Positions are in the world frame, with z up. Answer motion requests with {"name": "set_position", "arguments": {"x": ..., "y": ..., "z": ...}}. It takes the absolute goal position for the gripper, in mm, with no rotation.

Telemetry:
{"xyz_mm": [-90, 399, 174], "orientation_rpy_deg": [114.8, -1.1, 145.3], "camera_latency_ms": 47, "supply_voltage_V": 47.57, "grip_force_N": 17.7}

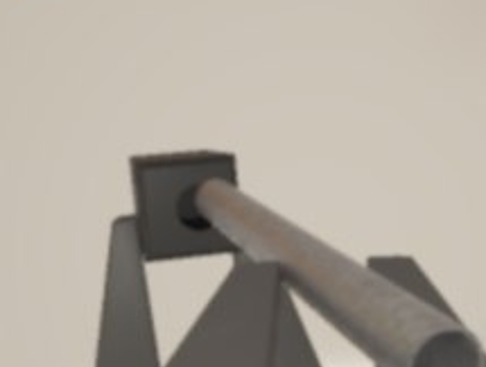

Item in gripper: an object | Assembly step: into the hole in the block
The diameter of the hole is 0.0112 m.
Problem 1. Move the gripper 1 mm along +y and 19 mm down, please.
{"name": "set_position", "arguments": {"x": -90, "y": 400, "z": 155}}
